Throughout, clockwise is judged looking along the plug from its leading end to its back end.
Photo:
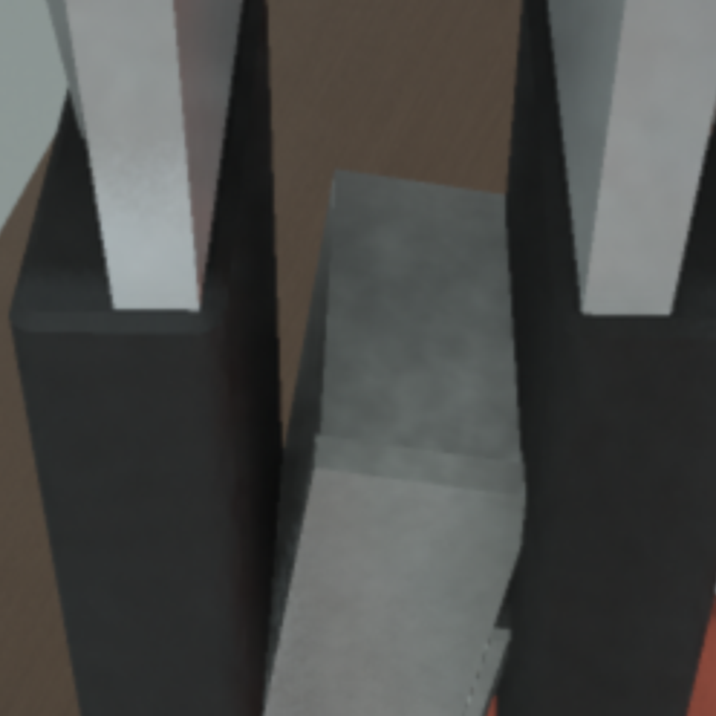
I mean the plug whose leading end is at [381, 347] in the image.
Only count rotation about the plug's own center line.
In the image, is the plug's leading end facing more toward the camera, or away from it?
Away
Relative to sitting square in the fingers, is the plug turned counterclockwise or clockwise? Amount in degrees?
Counterclockwise, 9.4°
